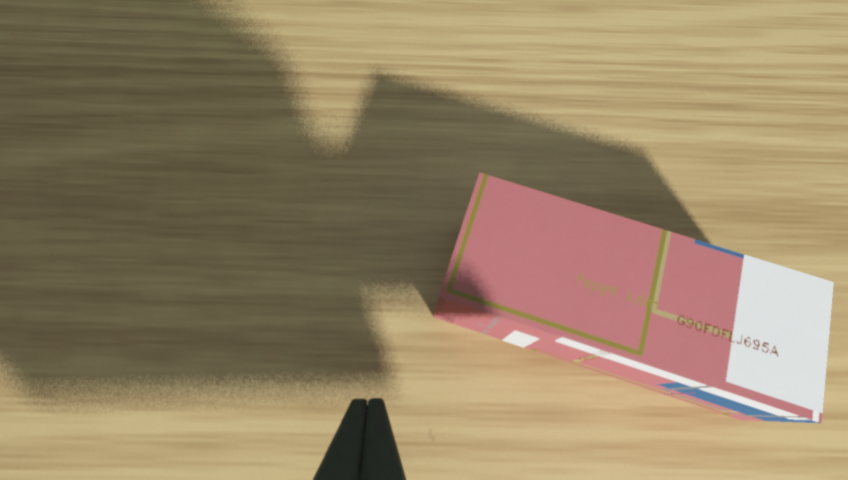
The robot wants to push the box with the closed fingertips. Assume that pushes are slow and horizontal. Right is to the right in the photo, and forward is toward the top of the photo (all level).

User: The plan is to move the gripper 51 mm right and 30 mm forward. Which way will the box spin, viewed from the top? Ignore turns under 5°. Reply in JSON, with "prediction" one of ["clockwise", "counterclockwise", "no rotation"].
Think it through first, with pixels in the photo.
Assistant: The push goes from [368, 408] to [577, 279].
In the photo, it goes mostly right.
The center of mass is at [615, 301]. Projected to the push's height, it's at [607, 305].
The push's line passes above the center of mass.
Pushing right, above the center of mass, turns it clockwise.
Answer: {"prediction": "clockwise"}

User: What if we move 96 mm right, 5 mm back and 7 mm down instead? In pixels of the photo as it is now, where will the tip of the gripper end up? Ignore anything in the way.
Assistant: [768, 428]

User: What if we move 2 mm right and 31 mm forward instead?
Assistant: [379, 274]

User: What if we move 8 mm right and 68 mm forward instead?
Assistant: [405, 139]
